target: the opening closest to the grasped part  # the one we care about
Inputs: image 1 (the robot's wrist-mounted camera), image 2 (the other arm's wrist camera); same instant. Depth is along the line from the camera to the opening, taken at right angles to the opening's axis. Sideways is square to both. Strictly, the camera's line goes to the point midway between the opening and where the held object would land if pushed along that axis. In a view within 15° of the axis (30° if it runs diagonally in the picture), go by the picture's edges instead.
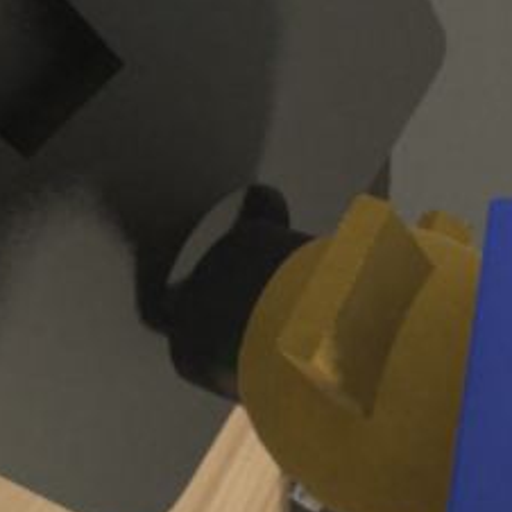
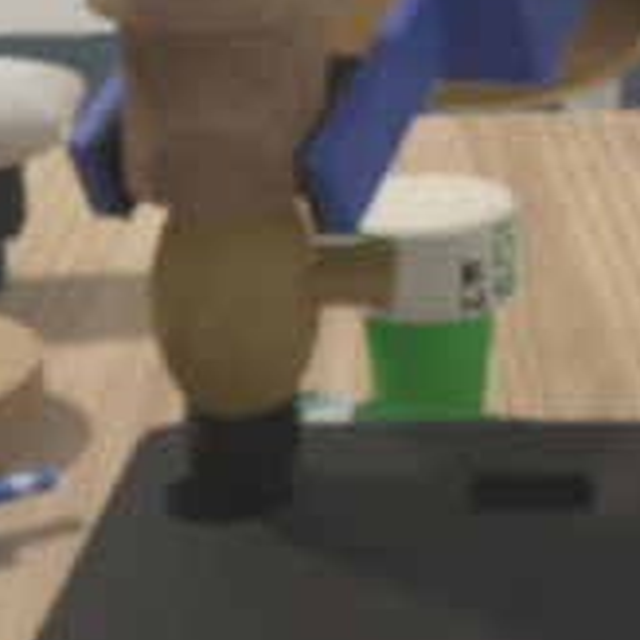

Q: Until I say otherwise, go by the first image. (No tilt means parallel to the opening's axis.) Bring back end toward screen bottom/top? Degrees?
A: Toward screen bottom, 4°
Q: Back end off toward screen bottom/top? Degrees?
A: Toward screen top, 4°
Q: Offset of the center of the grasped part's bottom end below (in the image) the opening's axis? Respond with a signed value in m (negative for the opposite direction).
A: 0.002
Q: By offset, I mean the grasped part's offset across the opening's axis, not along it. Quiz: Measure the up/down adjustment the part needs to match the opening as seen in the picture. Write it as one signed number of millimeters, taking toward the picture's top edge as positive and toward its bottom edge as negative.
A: +2 mm
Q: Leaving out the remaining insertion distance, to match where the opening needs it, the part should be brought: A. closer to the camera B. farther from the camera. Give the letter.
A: B
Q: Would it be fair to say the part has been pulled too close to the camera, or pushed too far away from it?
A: pulled
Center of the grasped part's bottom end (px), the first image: (227,295)
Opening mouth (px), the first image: (231,263)
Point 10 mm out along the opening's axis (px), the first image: (305,300)
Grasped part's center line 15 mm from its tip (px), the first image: (354,344)
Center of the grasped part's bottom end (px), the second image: (244,457)
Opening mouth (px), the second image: (228,493)
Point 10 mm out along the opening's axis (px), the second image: (225,407)
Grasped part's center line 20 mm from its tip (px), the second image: (236,287)
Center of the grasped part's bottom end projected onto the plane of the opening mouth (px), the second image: (245,483)
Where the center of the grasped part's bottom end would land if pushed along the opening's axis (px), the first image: (205,284)
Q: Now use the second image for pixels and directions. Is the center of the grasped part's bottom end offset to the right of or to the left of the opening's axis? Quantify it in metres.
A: 0.002 m right
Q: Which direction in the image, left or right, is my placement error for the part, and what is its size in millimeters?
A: Right, 2 mm
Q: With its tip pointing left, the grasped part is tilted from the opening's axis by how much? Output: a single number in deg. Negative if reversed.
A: 0
